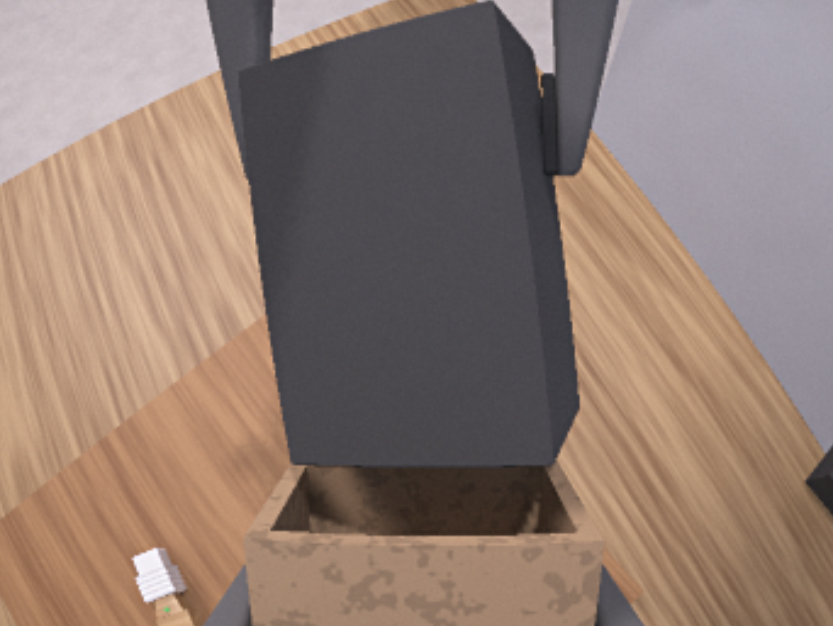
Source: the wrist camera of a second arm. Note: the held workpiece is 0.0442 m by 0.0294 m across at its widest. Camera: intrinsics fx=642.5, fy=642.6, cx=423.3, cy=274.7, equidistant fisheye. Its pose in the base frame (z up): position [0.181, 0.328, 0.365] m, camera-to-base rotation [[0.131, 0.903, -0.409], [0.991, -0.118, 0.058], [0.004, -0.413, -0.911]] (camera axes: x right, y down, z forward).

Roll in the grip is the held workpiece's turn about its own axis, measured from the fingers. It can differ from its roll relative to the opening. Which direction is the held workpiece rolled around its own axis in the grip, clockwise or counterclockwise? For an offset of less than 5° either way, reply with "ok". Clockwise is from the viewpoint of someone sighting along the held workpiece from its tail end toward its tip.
clockwise
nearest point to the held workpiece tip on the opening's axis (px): [424, 451]

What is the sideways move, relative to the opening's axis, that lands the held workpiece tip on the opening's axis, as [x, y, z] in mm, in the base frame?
[2.7, -3.6, 6.2]
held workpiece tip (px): [443, 439]
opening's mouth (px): [424, 497]
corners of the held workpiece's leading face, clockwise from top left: [291, 465], [366, 417], [580, 409], [554, 466]
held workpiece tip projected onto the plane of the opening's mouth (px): [442, 482]
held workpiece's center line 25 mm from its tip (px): [424, 297]

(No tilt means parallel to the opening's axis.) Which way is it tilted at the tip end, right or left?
right

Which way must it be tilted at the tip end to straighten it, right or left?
left

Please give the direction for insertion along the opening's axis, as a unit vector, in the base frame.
[0.88, -0.12, -0.45]

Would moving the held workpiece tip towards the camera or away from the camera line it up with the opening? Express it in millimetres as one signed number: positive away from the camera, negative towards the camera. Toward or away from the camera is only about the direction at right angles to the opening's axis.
-7.1
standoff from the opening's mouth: 8.2 mm
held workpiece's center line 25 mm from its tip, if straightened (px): [444, 296]
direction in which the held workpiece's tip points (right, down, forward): [0.13, 0.99, 0.04]

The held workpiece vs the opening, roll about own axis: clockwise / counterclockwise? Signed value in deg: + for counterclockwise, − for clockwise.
-20

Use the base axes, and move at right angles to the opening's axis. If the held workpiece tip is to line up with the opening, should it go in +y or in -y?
-y

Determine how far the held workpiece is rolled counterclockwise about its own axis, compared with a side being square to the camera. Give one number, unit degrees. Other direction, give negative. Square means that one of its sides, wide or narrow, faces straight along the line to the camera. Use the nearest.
-21
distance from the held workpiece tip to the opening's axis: 7.7 mm
